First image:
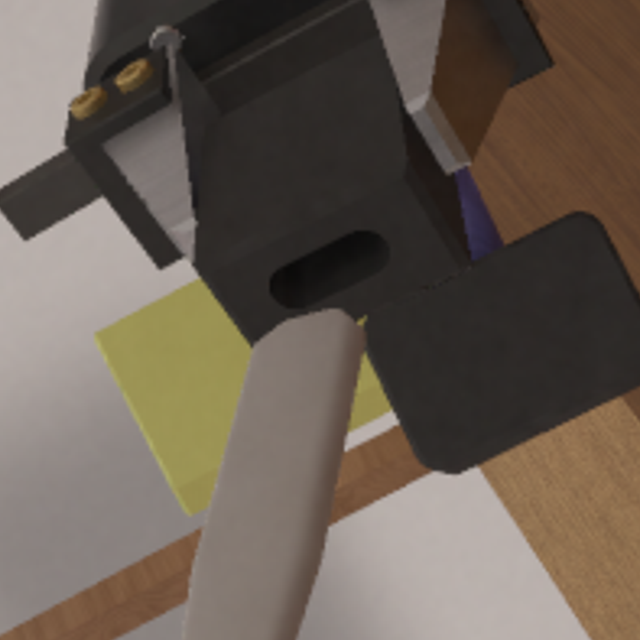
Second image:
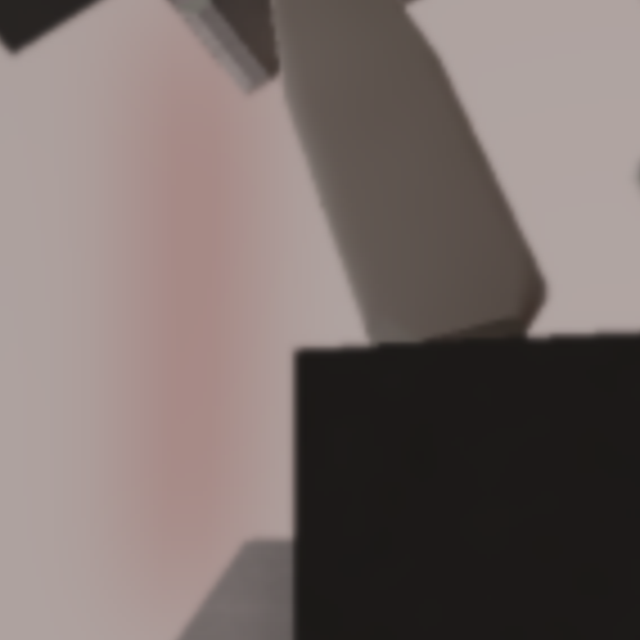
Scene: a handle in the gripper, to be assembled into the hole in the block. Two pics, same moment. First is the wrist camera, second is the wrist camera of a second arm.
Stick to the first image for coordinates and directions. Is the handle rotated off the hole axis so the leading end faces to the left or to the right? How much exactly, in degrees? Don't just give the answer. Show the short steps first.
Leading end at (313, 323)
30 mm back along its center line: (271, 501)
If it were straight, that would be at (317, 483)
The difference has a component of 47.5 px to the left
At about 9.82 px/mm, that's 47.5 / 9.82 = 4.8 mm
Its rear end leans asin(4.8 / 30) = 9° that way, so its leading end points to the right
=> right, 9°
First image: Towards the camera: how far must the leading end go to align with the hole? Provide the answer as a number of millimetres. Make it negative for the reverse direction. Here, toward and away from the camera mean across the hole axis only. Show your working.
Leading end at (313, 323), hole at (329, 270)
Gap along the axis ≈ 10.1 mm
Pushed straight in, it lands at (312, 278)
Its miss has a component of 8.1 px further from the camera
Scale that way ≈ 7.05 px/mm
Offset = 8.1 / 7.05 = 1.1 mm
=> +1.1
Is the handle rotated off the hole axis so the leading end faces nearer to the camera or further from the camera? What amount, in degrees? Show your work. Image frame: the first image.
If it were straight, the handle would be seen about 33° from end-on
It's seen about 39° from end-on
Its rear end leans 39 - 33 = 6° further from the camera, so its leading end points nearer to the camera
=> nearer, 6°
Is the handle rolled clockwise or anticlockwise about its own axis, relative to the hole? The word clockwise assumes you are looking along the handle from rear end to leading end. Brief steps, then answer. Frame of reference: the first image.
Across its leading end, its midline runs from (281, 331) to (346, 315)
Matched to the hole, that would run from (283, 334) to (344, 312)
So it's rolled about 6° clockwise
=> clockwise
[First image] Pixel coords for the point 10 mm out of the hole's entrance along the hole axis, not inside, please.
(331, 314)
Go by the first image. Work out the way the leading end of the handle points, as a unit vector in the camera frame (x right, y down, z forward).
[0.19, -0.77, 0.61]
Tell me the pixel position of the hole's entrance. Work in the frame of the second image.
(513, 429)
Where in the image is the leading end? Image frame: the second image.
(470, 343)
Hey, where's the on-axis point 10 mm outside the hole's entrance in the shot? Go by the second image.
(503, 342)
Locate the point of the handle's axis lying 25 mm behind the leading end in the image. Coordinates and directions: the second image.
(397, 164)
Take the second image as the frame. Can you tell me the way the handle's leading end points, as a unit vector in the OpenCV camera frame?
[0.30, 0.65, -0.70]
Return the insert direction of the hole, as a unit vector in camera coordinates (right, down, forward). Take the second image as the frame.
[0.12, 0.67, -0.74]
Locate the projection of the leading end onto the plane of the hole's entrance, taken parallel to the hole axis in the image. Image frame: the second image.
(479, 431)
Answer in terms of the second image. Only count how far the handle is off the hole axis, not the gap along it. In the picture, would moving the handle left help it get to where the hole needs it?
No
